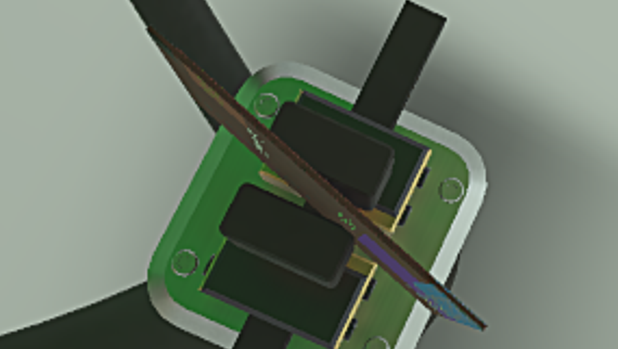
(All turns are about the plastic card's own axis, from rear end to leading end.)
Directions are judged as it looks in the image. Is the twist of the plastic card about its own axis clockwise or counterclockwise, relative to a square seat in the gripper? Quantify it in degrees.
clockwise, 17°
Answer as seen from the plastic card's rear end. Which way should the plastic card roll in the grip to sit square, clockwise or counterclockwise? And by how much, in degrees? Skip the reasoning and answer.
clockwise, 17°
